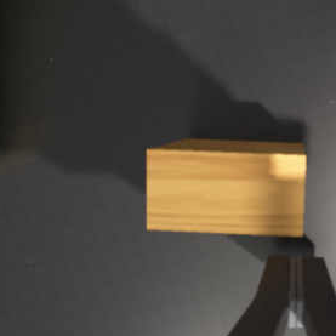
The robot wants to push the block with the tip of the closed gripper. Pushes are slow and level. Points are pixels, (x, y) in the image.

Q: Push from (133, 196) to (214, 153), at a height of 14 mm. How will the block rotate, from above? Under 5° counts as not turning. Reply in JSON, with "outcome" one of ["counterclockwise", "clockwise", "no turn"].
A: {"outcome": "clockwise"}
